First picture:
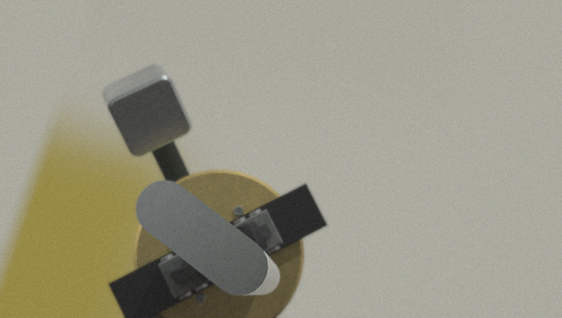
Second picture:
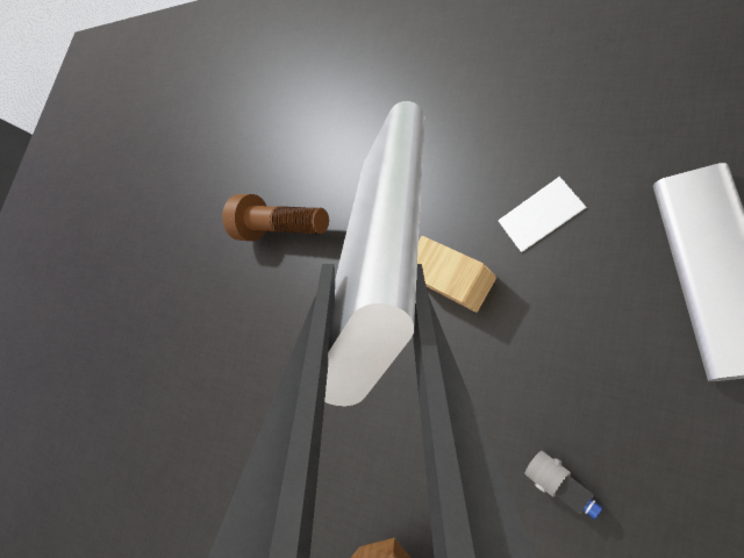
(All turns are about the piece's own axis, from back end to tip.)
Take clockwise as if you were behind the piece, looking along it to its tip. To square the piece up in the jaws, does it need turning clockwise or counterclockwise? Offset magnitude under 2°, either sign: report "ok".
Counterclockwise
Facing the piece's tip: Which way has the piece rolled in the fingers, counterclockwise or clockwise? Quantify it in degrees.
Counterclockwise, 25°
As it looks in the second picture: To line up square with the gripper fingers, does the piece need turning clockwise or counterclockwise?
Counterclockwise
